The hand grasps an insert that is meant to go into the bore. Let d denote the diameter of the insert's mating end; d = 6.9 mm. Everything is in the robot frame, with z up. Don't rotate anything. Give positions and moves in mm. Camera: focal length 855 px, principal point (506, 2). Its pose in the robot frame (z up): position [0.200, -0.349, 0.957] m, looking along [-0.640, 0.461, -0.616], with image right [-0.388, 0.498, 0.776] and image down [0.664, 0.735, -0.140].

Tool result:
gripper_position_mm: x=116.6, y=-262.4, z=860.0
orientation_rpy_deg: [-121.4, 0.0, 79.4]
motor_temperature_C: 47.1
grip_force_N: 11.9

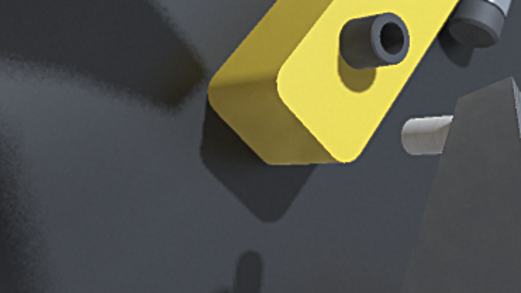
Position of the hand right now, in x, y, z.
x=116.6, y=-262.4, z=860.0
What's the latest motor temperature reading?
47.1 C
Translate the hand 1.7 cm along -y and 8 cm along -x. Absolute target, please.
x=36.6, y=-279.4, z=860.0
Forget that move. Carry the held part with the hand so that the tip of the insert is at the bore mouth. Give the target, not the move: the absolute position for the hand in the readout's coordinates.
x=95.4, y=-270.6, z=846.0
